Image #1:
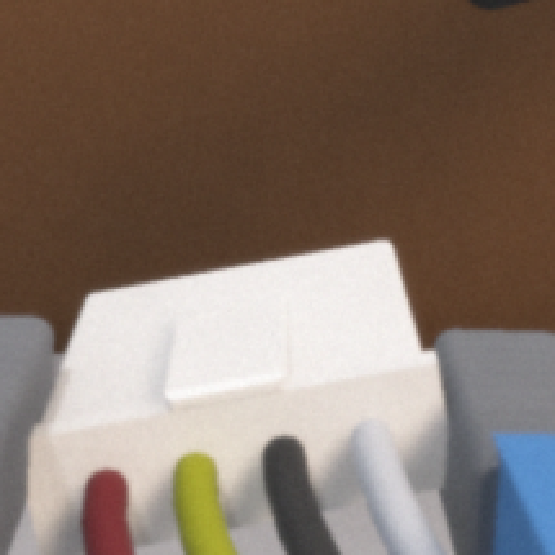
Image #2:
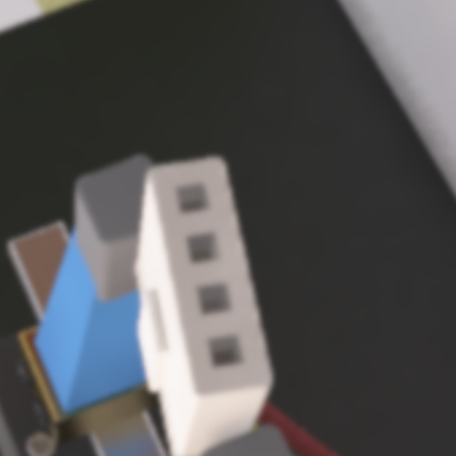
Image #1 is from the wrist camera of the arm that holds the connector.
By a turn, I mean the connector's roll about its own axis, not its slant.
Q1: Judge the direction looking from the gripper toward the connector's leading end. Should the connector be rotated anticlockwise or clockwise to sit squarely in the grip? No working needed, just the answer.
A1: Clockwise

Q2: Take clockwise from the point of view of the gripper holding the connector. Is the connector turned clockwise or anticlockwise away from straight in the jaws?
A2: Anticlockwise

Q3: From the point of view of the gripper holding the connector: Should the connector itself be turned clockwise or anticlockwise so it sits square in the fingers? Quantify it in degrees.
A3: Clockwise, 13°

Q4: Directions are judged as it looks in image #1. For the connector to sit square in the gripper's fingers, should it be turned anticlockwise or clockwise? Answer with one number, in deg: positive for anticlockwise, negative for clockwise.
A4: -13

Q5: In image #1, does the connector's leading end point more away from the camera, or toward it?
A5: Away
